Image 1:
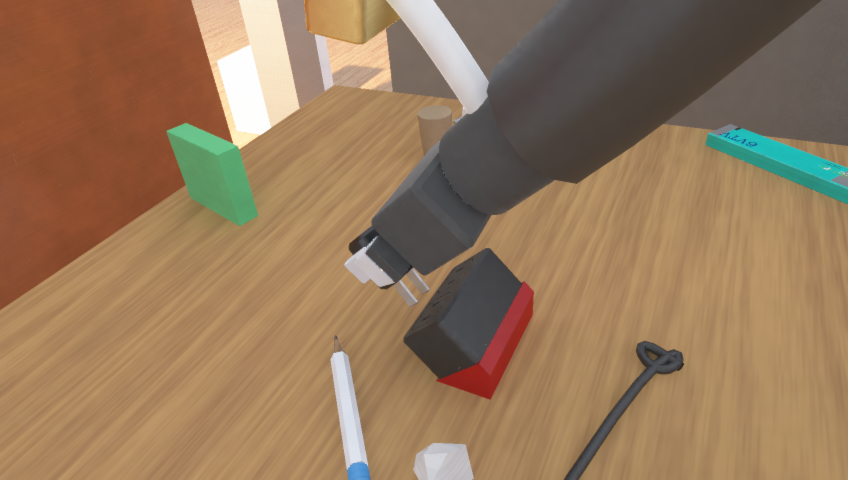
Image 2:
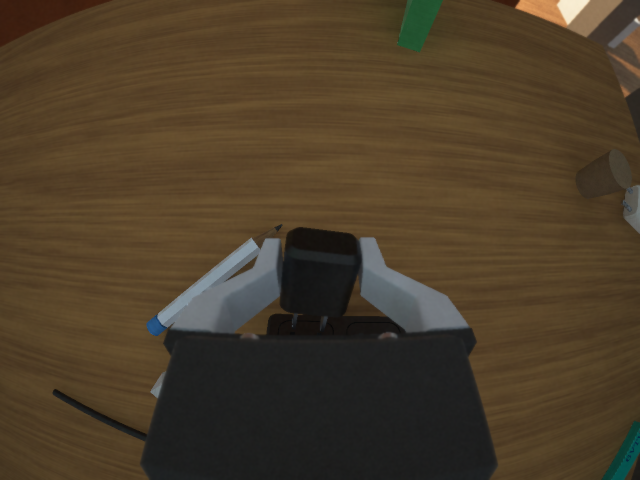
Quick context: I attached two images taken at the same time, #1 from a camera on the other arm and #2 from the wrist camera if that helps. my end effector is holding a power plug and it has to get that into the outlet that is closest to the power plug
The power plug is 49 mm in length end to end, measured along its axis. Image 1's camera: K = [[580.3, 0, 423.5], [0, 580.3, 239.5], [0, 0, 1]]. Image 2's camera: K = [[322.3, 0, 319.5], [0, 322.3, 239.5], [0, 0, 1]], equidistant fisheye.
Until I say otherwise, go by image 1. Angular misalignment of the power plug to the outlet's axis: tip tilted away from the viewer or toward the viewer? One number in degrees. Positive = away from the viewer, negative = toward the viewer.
-4
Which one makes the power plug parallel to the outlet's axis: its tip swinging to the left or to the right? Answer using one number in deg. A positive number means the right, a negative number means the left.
5
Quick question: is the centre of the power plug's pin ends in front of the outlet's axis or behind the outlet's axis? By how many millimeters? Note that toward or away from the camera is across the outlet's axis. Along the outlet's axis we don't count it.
Behind, 1.0 mm
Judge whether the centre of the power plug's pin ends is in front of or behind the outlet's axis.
Behind
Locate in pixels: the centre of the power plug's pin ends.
(420, 298)
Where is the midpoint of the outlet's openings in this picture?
(431, 310)
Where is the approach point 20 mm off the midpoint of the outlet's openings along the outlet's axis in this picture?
(407, 285)
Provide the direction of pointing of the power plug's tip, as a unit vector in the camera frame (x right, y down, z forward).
[0.62, 0.78, 0.06]
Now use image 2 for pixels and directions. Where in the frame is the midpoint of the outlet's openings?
(305, 338)
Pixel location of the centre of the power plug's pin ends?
(307, 325)
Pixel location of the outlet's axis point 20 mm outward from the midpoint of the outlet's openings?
(306, 311)
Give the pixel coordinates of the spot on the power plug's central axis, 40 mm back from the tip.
(321, 259)
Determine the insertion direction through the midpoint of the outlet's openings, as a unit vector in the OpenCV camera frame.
[-0.04, 0.80, 0.60]
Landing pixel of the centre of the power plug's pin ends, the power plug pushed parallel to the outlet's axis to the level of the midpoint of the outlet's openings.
(307, 337)
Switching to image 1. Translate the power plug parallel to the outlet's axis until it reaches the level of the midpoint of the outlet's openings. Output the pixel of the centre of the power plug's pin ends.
(431, 310)
